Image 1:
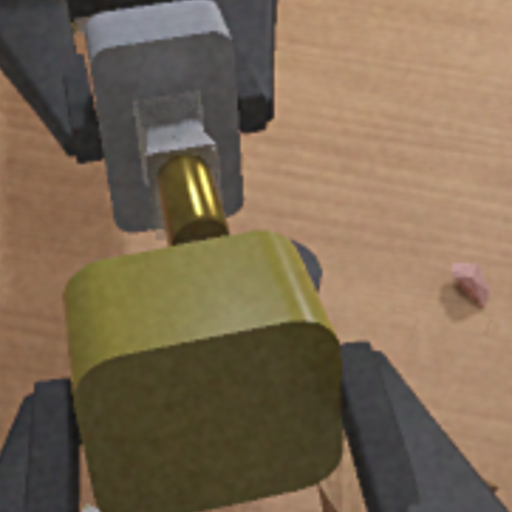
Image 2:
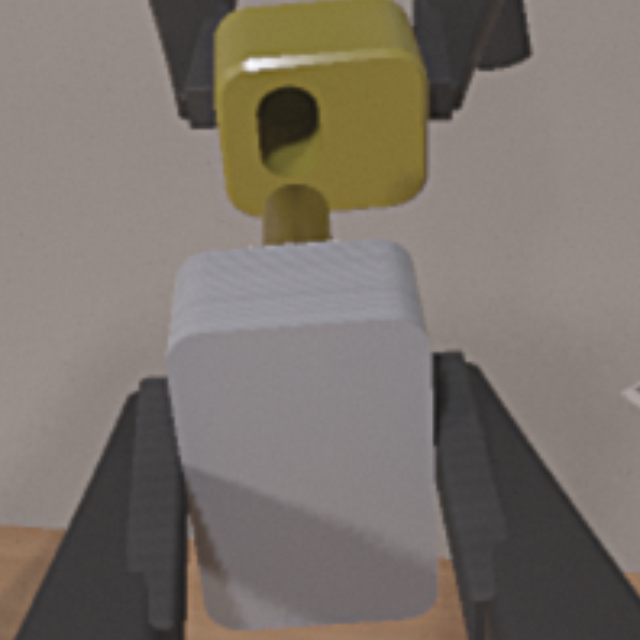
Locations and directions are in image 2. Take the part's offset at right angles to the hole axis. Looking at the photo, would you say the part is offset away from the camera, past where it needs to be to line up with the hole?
Yes
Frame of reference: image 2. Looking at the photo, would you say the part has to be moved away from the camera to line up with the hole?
No
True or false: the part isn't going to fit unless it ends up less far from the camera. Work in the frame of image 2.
True
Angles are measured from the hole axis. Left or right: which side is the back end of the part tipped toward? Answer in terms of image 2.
Left
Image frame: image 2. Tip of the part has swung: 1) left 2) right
2
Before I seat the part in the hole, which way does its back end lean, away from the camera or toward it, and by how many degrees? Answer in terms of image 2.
Toward the camera, by 3 degrees.
